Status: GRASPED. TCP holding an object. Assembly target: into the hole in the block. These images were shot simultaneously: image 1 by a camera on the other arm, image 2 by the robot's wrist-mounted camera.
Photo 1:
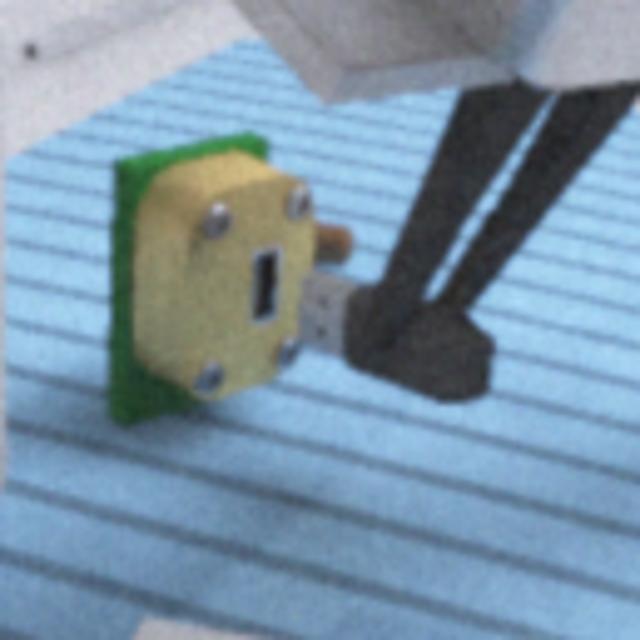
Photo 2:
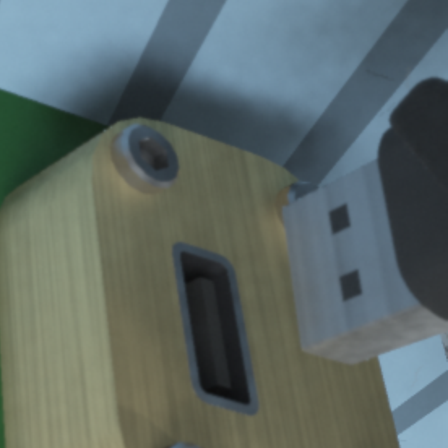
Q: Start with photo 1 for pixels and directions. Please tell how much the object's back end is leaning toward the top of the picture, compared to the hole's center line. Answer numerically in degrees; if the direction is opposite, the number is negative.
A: +5
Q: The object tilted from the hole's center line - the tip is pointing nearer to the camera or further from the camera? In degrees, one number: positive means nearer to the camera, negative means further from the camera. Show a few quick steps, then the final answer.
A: If it were straight, the object would be seen about 49° from end-on
It's seen about 53° from end-on
Its back end leans 53 - 49 = 4° further from the camera, so its tip points nearer to the camera
So: +4
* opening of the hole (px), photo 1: (265, 285)
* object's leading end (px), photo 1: (306, 305)
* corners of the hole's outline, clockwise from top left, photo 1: (257, 255), (279, 249), (274, 315), (252, 322)
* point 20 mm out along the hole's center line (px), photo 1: (344, 324)
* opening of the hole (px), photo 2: (213, 326)
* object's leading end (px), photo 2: (314, 284)
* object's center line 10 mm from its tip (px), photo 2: (419, 239)
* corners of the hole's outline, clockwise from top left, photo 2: (178, 249), (226, 264), (251, 407), (200, 392)
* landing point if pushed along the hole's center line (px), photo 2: (213, 326)
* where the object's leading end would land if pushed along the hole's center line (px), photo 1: (265, 285)
